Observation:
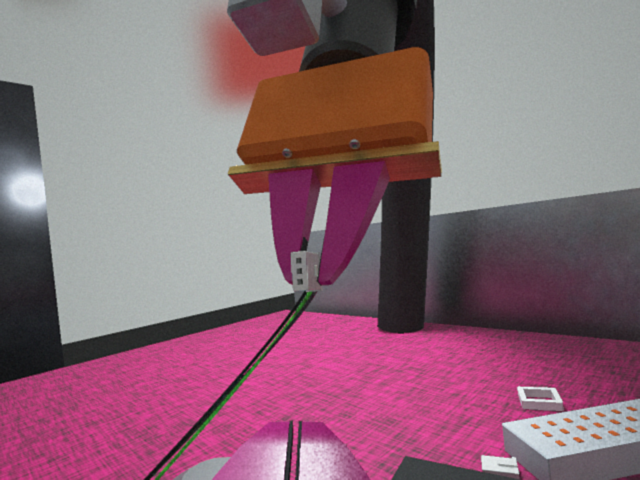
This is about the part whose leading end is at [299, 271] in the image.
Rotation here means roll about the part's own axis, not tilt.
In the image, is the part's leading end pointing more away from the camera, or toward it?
Toward
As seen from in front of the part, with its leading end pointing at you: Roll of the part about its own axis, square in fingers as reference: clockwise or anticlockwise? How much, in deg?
Anticlockwise, 5 deg
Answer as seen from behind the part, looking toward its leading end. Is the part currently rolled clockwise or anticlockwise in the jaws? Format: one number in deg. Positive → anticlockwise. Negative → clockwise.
-5
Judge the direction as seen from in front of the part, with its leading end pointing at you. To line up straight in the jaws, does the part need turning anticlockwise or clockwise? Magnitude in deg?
Clockwise, 5 deg
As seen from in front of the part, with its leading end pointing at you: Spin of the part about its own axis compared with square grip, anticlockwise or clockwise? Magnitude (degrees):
Anticlockwise, 5 deg
